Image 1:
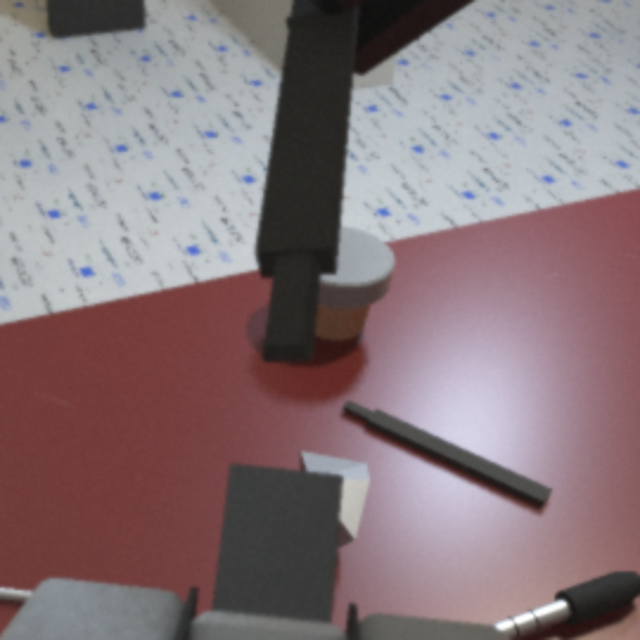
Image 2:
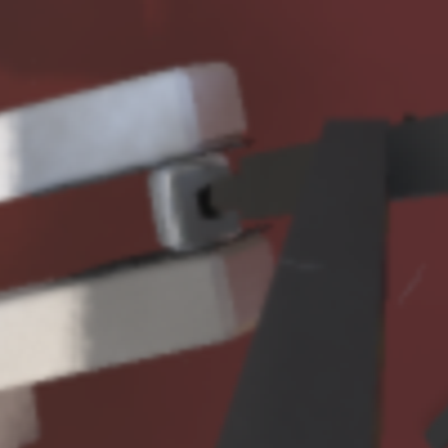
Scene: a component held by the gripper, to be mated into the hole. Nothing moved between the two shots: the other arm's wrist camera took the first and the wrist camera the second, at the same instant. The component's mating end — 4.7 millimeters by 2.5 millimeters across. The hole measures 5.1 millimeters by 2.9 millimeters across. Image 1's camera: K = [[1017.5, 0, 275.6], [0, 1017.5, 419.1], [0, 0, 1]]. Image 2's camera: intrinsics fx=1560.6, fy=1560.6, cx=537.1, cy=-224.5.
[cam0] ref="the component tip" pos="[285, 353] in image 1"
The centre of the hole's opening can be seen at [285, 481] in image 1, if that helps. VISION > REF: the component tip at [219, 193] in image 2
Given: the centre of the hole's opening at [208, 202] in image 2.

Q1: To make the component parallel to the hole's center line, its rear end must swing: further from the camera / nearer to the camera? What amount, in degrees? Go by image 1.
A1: 16 deg nearer

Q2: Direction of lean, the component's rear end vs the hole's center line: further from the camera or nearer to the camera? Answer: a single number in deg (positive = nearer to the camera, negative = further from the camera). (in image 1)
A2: -16

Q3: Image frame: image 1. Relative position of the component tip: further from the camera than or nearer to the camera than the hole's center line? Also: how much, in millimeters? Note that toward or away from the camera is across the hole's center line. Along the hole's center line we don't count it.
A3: 0.3 mm further
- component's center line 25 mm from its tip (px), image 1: [307, 168]
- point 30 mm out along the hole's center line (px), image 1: [316, 179]
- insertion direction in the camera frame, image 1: [-0.10, 0.93, -0.34]
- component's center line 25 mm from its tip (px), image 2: [299, 179]
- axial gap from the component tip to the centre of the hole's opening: 11.9 mm
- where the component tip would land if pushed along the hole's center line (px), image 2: [209, 193]
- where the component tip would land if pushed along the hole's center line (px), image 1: [271, 481]
